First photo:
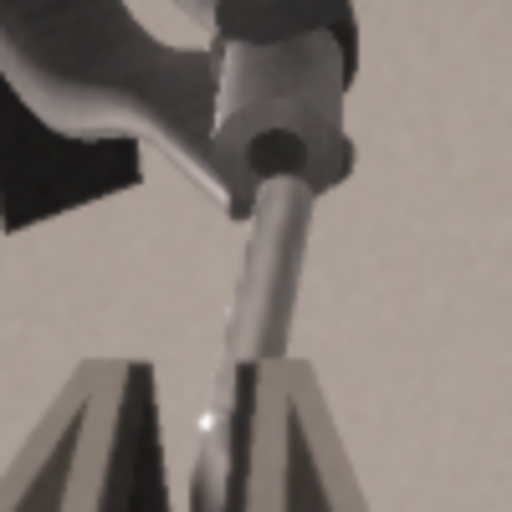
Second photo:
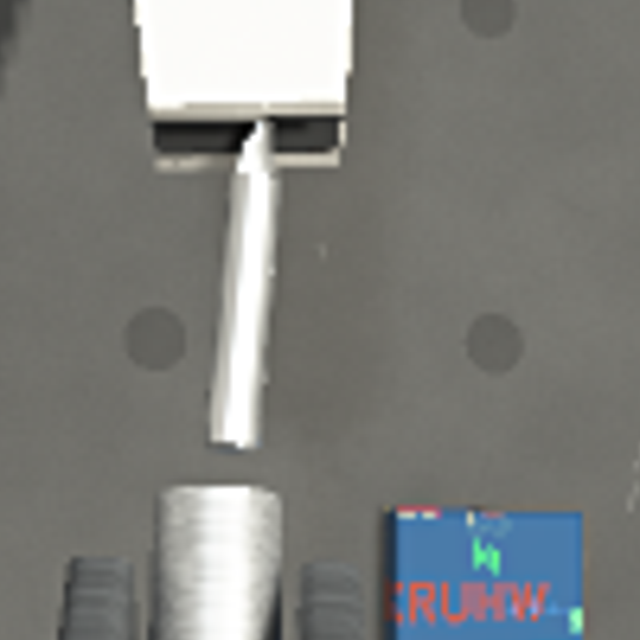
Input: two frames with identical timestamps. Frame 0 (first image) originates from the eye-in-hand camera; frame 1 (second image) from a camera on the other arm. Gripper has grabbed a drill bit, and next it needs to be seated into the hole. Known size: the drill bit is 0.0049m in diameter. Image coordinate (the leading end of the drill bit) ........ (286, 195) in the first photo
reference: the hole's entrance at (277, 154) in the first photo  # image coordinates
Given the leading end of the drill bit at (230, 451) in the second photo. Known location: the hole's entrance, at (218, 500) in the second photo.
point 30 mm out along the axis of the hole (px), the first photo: (263, 396)
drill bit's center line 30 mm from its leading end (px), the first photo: (227, 473)
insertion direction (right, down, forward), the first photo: [0.00, -0.70, 0.71]
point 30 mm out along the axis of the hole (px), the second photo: (228, 193)
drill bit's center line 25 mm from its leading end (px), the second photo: (255, 189)
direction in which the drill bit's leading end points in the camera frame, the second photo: [-0.09, 0.97, -0.21]
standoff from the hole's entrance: 5 mm
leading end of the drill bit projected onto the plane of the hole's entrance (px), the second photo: (229, 502)
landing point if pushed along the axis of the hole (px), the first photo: (288, 163)
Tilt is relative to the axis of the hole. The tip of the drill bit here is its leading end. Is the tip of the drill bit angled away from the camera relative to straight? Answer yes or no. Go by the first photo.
no
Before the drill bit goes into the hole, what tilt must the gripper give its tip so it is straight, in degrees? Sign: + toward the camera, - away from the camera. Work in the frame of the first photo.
-4°
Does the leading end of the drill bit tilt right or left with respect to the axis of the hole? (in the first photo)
right
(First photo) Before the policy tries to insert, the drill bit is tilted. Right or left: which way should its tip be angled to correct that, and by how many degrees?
Left, 6 degrees
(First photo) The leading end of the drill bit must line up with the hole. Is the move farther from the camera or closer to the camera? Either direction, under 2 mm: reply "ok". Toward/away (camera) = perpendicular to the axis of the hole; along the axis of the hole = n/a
ok
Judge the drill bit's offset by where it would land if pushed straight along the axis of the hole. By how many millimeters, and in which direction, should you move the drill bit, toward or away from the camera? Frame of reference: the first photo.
1 mm toward the camera
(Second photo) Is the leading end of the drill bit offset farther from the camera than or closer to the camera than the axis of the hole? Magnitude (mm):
farther, 1 mm
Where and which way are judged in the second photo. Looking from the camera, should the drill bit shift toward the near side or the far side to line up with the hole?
Near side
